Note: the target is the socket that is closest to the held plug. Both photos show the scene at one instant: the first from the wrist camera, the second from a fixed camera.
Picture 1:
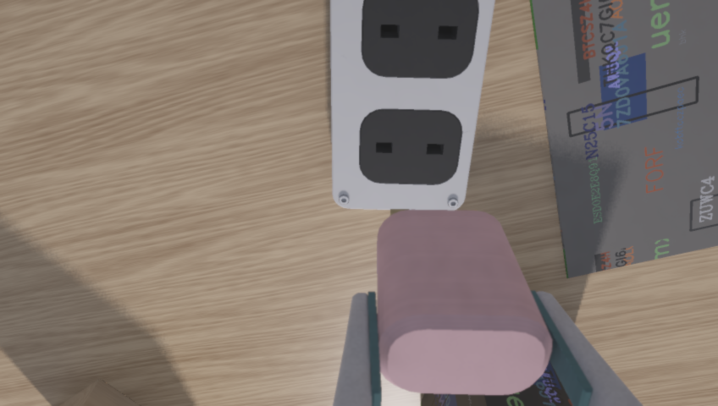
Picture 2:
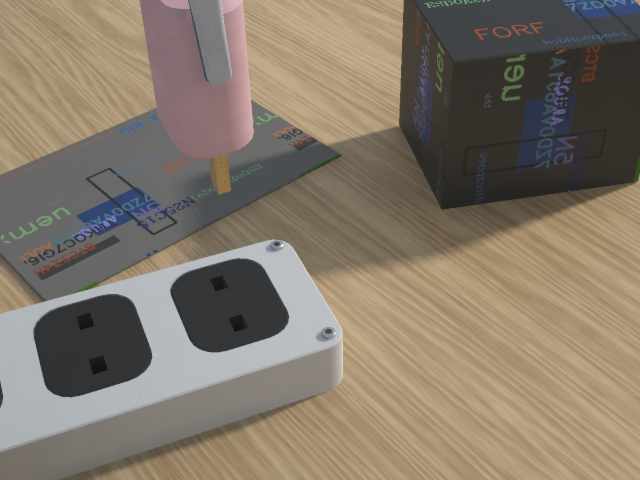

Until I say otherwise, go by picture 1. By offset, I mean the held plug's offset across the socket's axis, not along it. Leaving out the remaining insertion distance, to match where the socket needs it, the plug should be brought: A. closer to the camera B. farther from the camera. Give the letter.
A
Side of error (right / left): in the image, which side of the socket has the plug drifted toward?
Right
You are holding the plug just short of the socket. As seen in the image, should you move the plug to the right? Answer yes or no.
No
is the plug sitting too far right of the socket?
yes
